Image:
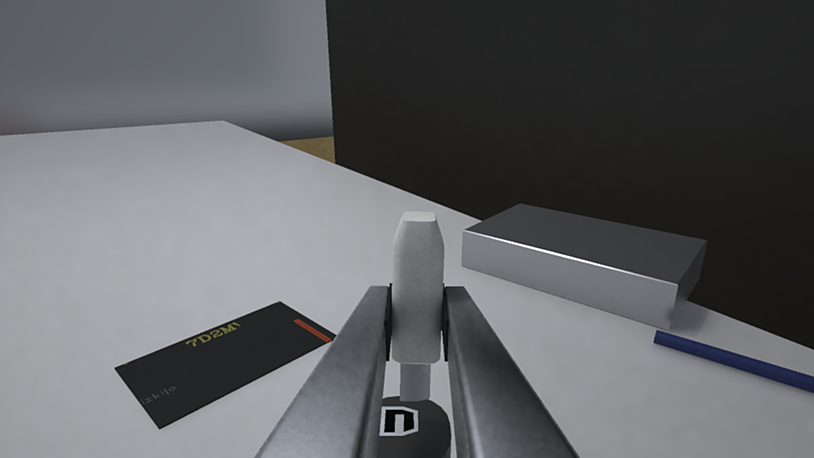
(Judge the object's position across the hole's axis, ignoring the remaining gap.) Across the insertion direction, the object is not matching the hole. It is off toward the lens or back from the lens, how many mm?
Toward the lens, 1.7 mm.
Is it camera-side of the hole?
Yes.
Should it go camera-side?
No.
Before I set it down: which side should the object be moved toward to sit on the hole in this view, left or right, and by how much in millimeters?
Left, 4.0 millimeters
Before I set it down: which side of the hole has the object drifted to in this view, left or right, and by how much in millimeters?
Right, 4.0 millimeters
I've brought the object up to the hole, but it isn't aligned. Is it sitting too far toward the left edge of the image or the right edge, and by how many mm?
The right edge, 4.0 mm
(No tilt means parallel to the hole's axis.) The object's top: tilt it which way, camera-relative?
Toward the camera.
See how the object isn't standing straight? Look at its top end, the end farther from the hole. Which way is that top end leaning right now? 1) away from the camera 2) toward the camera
1
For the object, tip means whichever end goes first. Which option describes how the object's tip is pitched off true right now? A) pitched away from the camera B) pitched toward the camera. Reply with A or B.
B
